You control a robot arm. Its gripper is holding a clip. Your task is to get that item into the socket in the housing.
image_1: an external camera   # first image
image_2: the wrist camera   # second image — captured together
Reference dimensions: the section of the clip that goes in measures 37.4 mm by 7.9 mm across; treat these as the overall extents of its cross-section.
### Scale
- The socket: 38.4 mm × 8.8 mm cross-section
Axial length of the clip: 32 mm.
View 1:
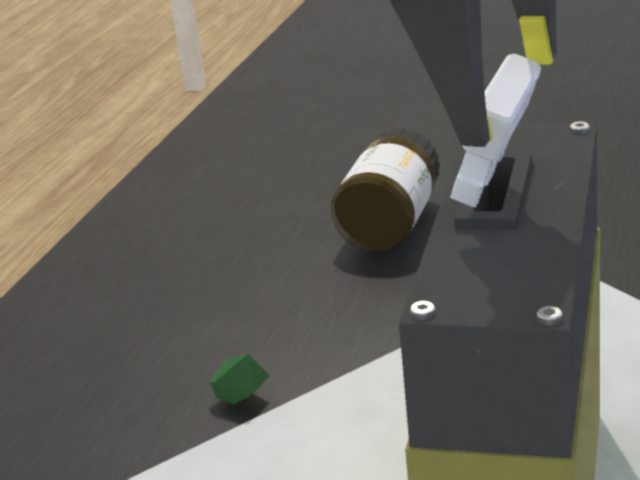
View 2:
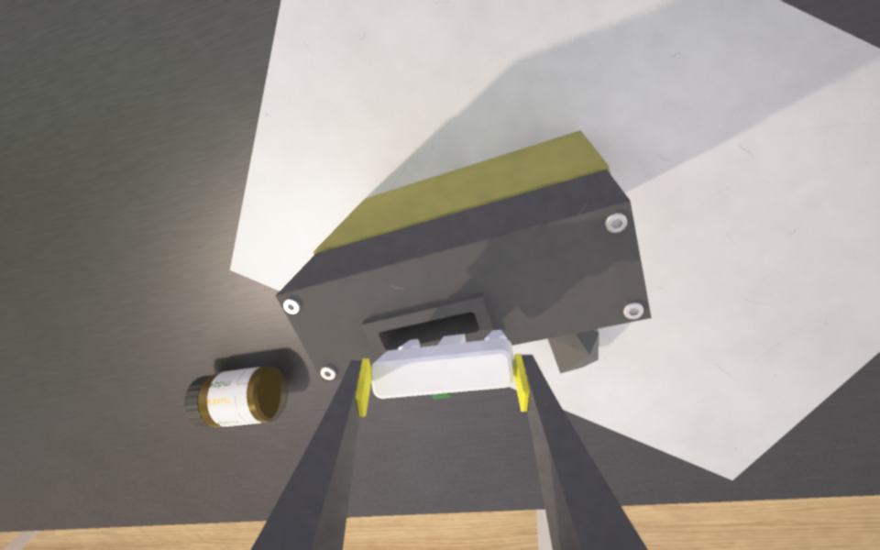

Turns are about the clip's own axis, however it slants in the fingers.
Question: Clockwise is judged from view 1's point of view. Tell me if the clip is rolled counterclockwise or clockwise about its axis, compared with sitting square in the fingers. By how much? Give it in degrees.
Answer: Counterclockwise, 7.0°
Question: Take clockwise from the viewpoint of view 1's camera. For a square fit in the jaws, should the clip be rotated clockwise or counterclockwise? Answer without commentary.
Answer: Clockwise
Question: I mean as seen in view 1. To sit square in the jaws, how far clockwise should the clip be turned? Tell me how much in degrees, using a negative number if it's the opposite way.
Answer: 7.0
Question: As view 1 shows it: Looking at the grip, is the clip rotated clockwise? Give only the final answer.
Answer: No
